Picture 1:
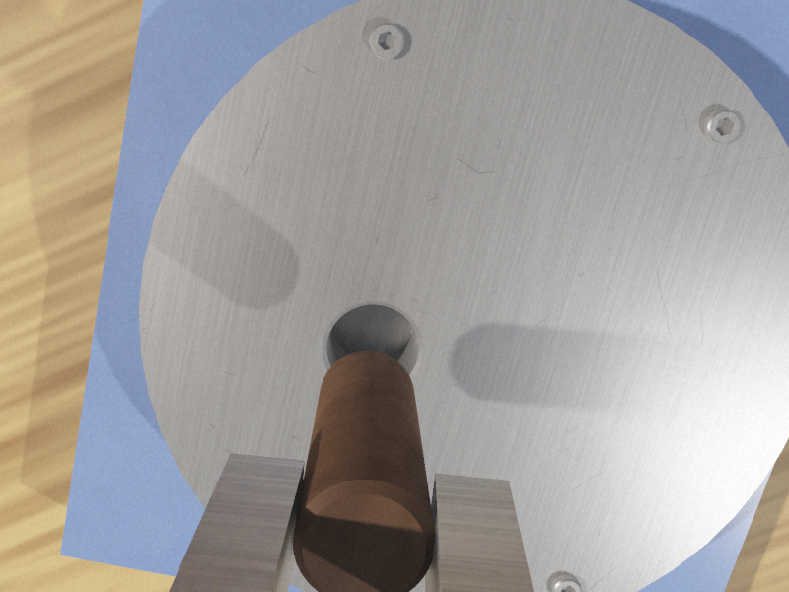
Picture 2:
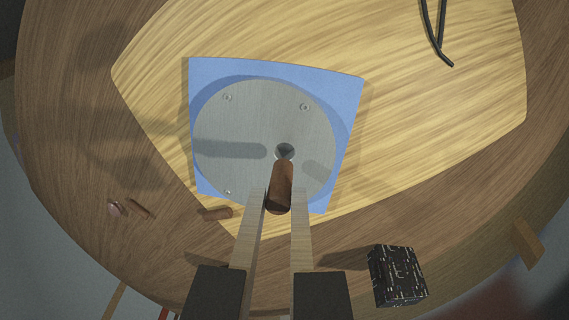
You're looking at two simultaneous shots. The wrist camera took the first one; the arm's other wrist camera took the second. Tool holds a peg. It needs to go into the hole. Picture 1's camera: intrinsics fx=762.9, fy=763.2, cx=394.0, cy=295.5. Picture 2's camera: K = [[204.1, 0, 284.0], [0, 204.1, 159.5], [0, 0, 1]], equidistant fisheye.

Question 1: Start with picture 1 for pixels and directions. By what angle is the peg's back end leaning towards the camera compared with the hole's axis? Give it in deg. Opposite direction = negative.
0
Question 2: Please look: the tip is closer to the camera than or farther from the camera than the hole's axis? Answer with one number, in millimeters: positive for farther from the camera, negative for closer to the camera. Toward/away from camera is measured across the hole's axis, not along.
0
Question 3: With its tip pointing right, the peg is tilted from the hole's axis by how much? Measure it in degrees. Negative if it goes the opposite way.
0
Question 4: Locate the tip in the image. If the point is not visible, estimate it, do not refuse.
(367, 393)
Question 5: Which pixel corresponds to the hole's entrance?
(372, 350)
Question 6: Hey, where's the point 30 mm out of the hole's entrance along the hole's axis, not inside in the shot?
(373, 415)
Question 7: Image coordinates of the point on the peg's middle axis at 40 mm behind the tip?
(364, 531)
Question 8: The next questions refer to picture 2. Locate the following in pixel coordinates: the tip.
(283, 166)
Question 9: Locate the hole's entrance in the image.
(284, 152)
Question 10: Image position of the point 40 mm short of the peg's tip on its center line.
(278, 203)
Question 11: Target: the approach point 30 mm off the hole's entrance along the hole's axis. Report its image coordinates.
(281, 172)
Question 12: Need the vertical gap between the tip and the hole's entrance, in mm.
22 mm
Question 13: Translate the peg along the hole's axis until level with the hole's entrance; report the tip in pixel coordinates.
(285, 152)
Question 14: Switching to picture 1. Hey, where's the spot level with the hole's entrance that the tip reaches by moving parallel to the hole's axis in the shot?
(367, 349)
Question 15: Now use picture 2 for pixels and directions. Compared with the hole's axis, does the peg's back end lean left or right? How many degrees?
0°
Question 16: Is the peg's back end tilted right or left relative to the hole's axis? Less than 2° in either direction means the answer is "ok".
ok
